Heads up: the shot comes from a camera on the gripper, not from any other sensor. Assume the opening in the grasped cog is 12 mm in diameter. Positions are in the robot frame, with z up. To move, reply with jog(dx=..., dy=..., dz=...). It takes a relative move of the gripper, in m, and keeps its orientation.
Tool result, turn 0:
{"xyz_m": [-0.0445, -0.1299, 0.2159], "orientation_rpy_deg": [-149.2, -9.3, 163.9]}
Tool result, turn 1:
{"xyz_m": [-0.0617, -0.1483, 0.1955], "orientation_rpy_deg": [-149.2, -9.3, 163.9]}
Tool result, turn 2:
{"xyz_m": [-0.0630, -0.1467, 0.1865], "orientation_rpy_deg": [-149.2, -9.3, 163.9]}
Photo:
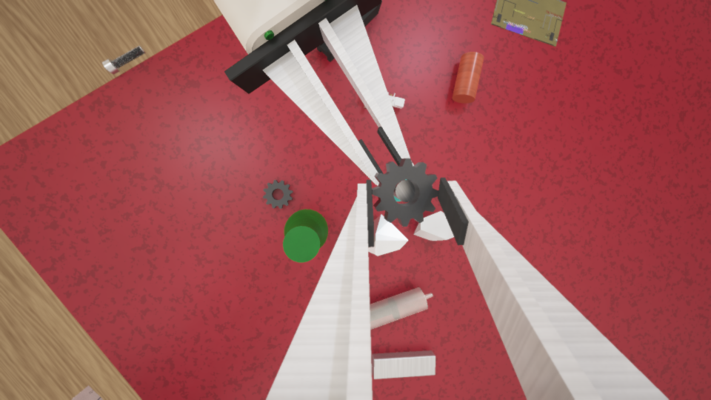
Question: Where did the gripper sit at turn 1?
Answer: [-0.0617, -0.1483, 0.1955]
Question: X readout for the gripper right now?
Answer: -0.0630
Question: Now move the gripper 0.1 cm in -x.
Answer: jog(dx=-0.0010, dy=0.0000, dz=0.0000)
